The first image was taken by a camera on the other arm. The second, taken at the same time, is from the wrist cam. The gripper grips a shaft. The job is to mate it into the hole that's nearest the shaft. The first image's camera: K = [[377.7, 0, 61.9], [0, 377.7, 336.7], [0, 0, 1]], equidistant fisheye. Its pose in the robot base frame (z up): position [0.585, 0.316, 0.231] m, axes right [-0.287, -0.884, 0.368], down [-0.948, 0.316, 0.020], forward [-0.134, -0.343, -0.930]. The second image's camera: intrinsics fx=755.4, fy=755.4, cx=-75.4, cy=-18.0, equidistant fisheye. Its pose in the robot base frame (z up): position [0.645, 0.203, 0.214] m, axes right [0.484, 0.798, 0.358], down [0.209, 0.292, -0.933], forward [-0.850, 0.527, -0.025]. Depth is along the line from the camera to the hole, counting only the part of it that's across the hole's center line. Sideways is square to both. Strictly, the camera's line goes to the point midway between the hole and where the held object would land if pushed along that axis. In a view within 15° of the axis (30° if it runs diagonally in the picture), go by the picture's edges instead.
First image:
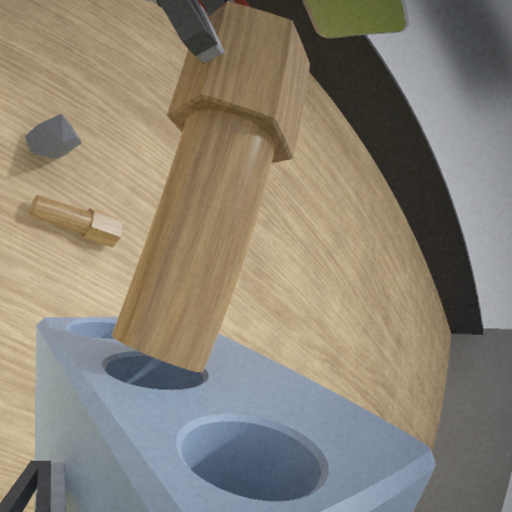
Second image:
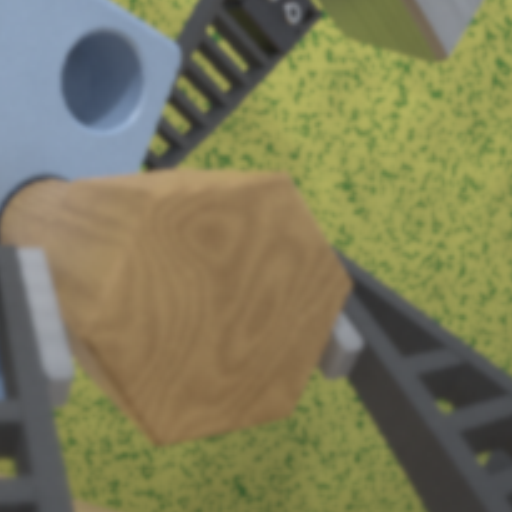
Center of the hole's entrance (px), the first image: (155, 368)
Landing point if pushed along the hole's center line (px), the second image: (42, 228)
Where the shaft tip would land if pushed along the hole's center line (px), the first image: (155, 368)
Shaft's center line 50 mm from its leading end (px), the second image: (176, 290)
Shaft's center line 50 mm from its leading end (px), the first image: (244, 81)
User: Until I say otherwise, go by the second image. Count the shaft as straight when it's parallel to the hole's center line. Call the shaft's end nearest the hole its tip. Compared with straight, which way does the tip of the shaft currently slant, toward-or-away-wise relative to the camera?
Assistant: Away from the camera
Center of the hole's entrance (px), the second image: (42, 229)
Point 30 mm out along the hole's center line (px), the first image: (171, 171)
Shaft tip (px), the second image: (50, 231)
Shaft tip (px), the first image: (157, 352)
